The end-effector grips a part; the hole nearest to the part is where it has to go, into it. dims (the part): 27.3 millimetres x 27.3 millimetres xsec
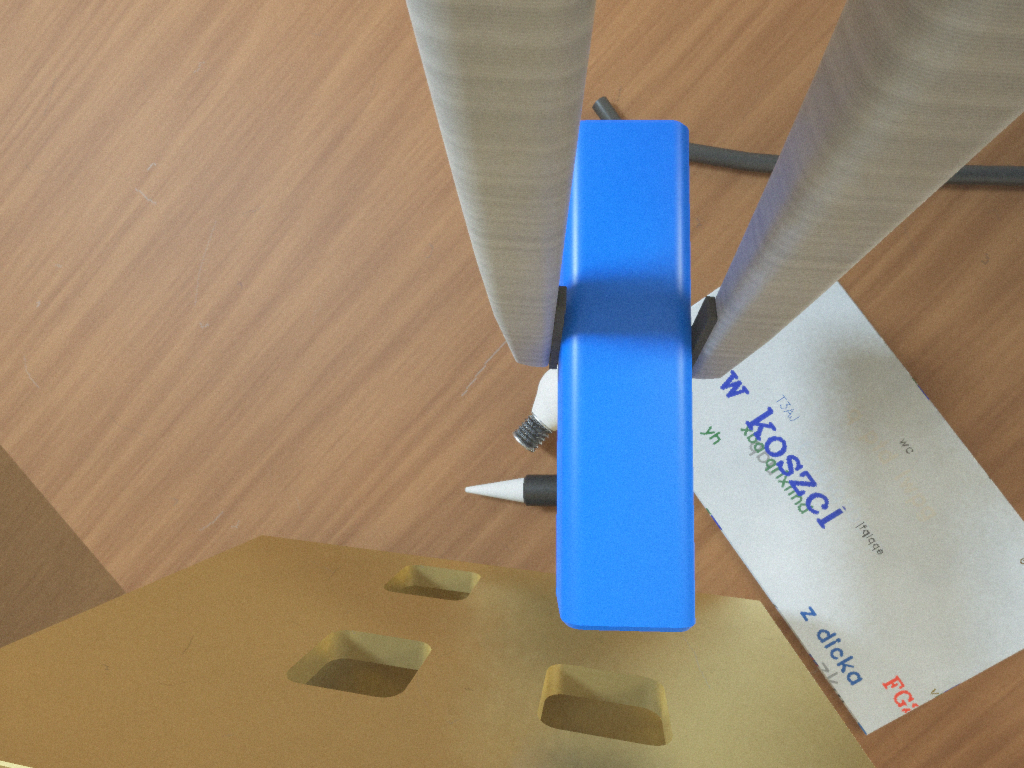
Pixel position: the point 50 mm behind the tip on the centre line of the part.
(619, 385)
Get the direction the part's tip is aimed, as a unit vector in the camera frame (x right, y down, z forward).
[-0.01, 1.00, -0.09]
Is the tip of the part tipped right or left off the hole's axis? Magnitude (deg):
right, 5°
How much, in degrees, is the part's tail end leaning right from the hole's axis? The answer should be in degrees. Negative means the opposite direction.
-5
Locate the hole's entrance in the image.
(604, 700)
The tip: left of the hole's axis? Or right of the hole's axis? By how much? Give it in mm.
right, 2.0 mm
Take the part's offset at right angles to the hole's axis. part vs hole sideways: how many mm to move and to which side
2.0 mm, left
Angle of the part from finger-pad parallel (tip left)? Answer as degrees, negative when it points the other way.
-4
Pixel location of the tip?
(620, 611)
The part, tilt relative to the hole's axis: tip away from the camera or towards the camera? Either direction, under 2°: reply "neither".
towards
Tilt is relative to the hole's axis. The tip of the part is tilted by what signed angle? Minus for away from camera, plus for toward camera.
+4°
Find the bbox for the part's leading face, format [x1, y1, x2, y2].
[560, 594, 693, 632]
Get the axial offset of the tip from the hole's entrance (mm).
19.9 mm
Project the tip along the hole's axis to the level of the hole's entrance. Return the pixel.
(613, 701)
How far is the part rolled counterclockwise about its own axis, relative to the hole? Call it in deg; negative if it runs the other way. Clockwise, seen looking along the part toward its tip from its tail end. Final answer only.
8
